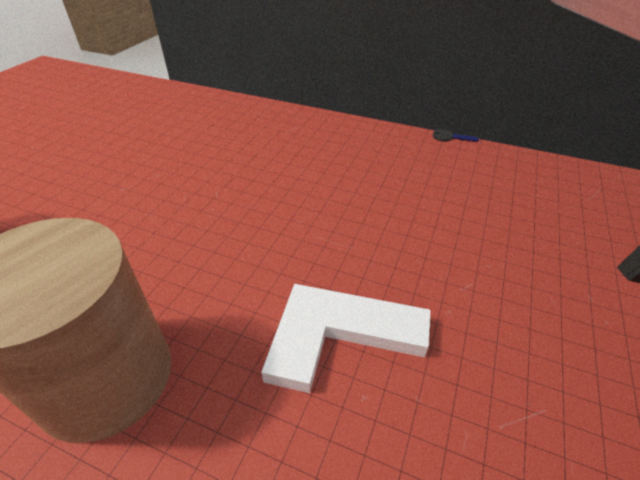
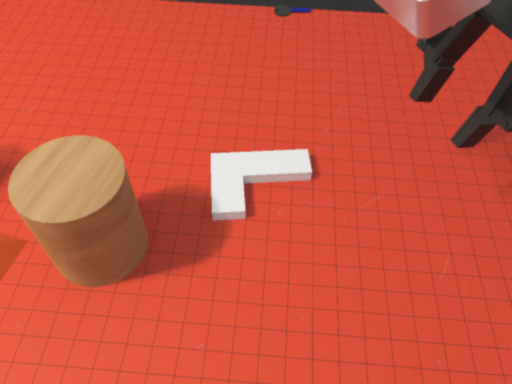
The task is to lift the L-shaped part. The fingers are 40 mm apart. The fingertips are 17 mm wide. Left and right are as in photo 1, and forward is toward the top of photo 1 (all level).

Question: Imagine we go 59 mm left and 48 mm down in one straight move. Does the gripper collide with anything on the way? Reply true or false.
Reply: false
